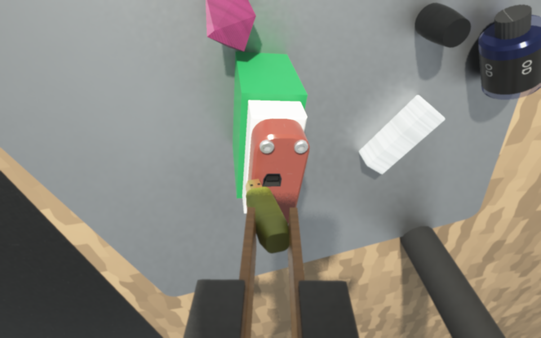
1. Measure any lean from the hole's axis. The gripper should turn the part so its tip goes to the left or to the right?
So the tip goes to the right.

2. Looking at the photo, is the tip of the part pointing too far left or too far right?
It's pointing too far left.

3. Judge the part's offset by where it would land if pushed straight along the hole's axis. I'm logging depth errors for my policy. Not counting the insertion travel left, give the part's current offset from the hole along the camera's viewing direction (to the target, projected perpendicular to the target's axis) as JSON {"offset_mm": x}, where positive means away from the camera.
{"offset_mm": -2}

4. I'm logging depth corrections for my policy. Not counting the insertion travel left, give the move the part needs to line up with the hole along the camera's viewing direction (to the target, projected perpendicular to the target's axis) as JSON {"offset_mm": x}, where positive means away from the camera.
{"offset_mm": 2}

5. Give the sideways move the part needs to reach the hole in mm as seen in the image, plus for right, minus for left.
+10 mm

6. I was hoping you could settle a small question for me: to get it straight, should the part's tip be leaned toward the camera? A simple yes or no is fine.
Yes
